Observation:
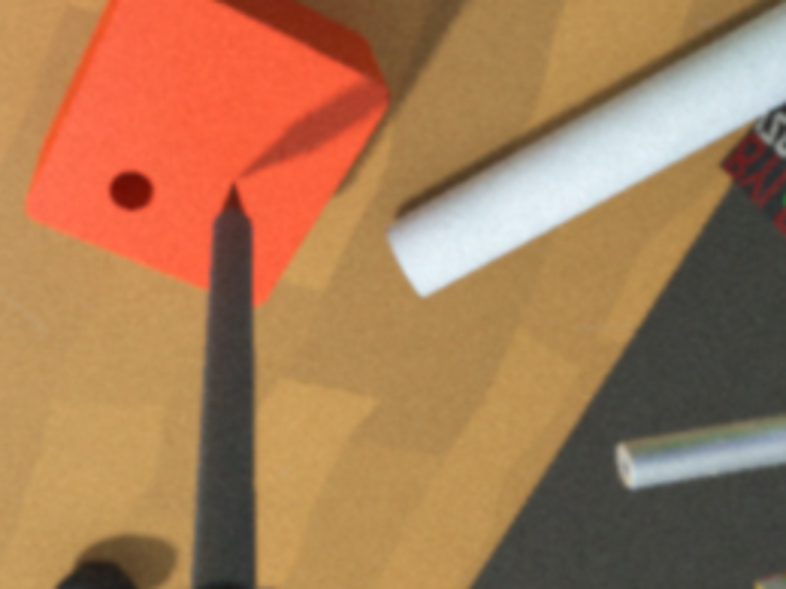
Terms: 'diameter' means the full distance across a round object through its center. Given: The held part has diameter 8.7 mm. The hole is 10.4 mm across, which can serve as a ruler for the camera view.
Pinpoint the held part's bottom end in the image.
(233, 183)

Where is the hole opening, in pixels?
(131, 191)

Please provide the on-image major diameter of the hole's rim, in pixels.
46

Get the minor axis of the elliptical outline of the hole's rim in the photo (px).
40

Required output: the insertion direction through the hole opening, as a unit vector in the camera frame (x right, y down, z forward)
[-0.08, -0.54, 0.84]

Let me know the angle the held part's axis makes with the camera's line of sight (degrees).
27

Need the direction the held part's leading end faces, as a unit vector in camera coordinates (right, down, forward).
[-0.03, -0.53, 0.85]

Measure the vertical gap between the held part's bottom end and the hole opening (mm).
1

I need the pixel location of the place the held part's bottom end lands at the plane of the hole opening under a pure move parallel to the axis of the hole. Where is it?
(233, 180)

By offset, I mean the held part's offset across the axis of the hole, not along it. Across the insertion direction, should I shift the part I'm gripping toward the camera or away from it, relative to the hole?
I should shift it away from the camera.

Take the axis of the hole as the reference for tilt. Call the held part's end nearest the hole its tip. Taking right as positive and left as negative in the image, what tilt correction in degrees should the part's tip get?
-3°

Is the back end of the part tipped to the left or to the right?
left
